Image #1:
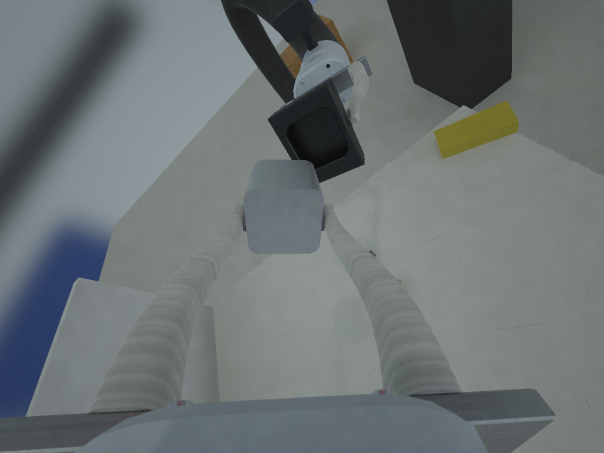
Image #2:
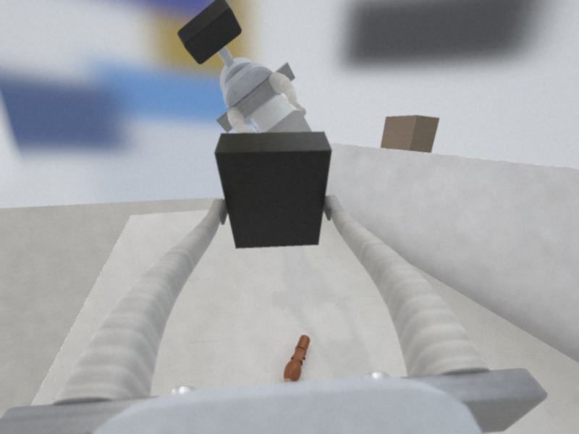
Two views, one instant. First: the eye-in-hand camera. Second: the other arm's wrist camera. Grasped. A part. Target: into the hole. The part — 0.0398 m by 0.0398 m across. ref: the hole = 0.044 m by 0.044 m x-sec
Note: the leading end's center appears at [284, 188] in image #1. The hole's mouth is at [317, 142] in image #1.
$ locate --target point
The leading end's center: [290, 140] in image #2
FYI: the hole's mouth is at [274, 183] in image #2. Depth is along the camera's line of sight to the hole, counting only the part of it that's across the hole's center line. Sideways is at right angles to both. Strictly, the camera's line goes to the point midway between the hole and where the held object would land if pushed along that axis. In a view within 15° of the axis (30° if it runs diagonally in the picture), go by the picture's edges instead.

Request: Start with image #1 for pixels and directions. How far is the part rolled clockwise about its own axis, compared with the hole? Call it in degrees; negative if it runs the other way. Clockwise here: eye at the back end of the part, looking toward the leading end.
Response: 32
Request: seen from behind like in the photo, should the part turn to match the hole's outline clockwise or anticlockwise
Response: anticlockwise
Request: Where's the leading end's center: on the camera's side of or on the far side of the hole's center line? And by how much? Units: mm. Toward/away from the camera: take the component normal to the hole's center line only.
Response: 12.9 mm to the far side
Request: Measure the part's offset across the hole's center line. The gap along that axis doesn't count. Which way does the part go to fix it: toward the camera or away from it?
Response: Toward the camera, 12.9 mm.
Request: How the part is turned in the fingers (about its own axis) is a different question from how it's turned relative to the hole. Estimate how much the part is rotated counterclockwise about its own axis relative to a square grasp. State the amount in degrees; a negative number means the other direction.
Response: 0
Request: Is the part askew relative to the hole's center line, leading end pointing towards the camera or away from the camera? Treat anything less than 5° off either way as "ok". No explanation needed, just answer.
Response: Away
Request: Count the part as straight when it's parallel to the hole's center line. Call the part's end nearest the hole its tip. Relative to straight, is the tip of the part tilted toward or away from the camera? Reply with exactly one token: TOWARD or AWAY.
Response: AWAY
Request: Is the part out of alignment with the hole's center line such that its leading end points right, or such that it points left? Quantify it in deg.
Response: 11° left
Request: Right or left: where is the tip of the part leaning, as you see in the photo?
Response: left
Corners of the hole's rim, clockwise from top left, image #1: [282, 130], [328, 104], [351, 153], [307, 173]
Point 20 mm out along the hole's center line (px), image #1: [313, 151]
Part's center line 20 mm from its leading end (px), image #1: [284, 201]
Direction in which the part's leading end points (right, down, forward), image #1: [-0.06, -0.53, 0.84]
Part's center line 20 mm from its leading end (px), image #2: [283, 131]
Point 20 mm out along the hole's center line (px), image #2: [273, 167]
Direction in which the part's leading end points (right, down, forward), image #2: [0.33, 0.63, -0.70]
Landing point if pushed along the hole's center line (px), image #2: [297, 183]
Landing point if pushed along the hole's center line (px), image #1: [302, 150]
